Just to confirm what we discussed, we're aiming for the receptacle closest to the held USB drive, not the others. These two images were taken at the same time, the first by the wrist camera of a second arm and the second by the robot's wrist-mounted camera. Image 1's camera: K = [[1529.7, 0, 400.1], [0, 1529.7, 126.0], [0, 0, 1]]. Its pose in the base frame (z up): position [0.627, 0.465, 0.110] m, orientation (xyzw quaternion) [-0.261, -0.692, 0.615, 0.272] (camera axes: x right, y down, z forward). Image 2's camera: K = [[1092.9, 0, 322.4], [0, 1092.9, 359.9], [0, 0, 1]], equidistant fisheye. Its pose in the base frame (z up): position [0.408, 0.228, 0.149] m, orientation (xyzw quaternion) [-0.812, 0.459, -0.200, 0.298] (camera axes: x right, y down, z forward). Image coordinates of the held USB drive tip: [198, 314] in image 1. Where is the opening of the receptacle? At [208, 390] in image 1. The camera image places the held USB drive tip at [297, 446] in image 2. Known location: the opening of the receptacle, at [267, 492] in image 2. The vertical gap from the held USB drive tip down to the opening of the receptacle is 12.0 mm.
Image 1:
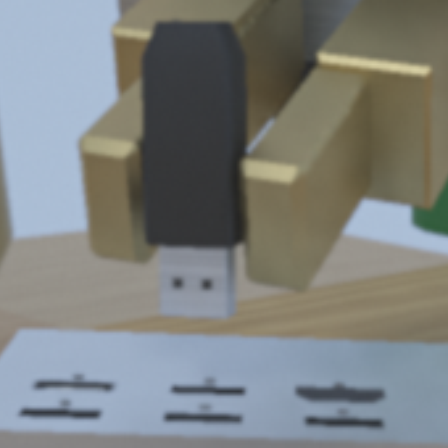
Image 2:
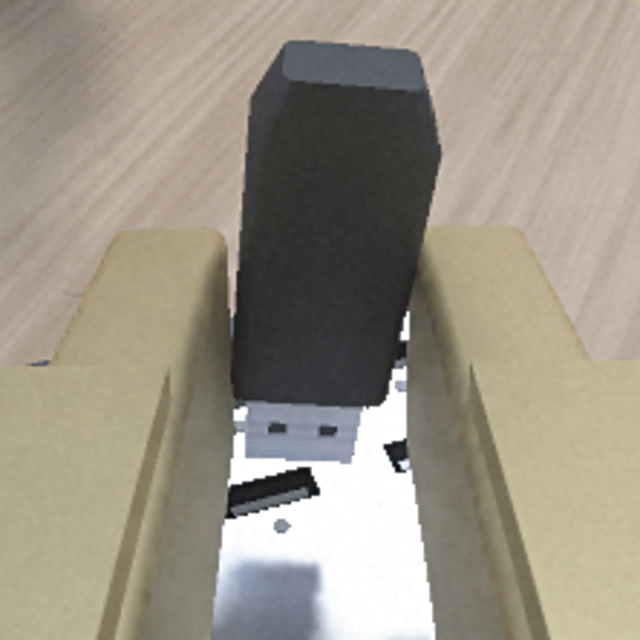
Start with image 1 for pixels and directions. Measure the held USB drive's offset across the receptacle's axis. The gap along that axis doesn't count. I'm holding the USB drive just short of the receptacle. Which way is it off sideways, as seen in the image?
Left.
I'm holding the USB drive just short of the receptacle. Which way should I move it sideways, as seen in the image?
Right.
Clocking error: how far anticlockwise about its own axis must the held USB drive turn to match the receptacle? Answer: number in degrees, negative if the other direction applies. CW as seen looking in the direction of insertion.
20
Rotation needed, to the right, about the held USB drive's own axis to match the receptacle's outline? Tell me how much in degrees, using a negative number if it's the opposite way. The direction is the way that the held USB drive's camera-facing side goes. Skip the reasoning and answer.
20
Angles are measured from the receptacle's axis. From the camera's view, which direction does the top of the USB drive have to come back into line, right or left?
Right
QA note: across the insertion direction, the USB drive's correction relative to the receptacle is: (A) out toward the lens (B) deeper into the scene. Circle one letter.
A
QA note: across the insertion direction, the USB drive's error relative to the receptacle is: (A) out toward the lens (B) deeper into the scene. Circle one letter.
B
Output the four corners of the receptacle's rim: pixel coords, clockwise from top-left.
[171, 385], [246, 387], [245, 395], [169, 393]
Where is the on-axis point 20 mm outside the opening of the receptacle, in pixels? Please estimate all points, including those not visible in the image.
[213, 271]
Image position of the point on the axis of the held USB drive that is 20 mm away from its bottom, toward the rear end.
[196, 196]
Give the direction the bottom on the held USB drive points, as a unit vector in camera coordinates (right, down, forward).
[0.00, 1.00, 0.10]
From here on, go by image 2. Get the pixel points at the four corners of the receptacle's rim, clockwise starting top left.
[212, 489], [309, 464], [322, 495], [224, 521]
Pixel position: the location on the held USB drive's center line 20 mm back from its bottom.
[316, 318]
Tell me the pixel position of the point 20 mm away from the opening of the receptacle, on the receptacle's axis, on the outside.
[270, 384]
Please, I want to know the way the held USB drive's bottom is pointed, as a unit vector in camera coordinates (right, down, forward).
[-0.11, 0.68, 0.73]
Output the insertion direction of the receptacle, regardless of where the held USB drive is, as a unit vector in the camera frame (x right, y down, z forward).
[-0.05, 0.67, 0.74]
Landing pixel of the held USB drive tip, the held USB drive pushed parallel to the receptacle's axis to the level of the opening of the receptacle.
[294, 507]
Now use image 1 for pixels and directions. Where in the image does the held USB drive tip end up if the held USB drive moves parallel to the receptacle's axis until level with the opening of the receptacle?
[195, 384]
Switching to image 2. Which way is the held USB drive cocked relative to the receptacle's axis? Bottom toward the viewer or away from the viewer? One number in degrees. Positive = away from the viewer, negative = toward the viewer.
-1
